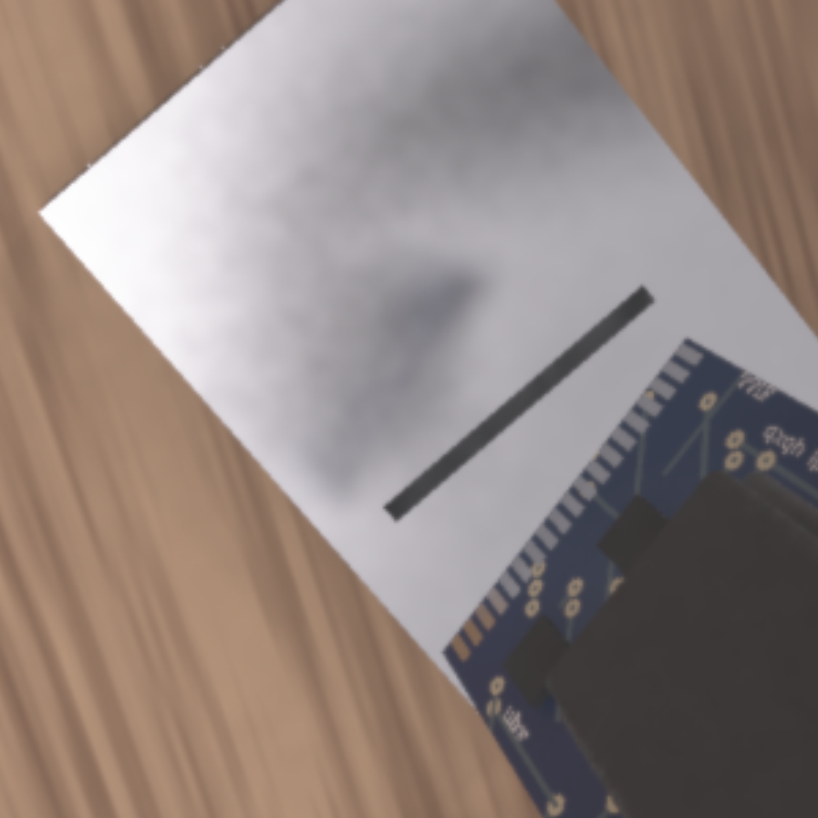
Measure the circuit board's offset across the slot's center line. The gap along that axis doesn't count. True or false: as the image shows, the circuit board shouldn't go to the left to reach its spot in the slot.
True
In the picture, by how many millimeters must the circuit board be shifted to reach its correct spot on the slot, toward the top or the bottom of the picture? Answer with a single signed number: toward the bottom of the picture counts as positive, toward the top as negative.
-3.8 mm
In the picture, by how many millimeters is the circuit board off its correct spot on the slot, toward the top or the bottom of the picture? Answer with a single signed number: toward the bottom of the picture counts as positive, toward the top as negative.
+3.8 mm
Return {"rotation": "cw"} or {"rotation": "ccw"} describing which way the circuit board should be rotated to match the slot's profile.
{"rotation": "cw"}
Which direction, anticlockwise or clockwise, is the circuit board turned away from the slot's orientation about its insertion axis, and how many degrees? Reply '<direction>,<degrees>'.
anticlockwise,16
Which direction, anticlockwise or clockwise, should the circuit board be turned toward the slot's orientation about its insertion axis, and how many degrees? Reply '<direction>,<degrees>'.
clockwise,16
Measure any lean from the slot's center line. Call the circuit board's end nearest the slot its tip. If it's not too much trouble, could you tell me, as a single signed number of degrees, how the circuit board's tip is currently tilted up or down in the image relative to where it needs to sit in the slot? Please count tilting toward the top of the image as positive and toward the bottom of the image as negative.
+7°
